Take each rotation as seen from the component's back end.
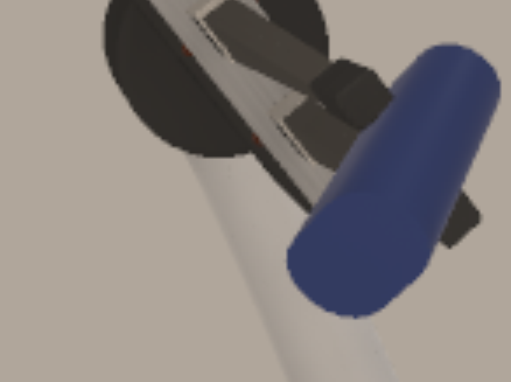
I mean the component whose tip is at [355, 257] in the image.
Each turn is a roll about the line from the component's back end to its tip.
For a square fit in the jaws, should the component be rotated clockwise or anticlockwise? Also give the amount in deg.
Anticlockwise, 19°
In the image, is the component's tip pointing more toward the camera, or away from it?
Toward
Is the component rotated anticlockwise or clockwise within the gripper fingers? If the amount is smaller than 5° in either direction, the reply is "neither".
Clockwise
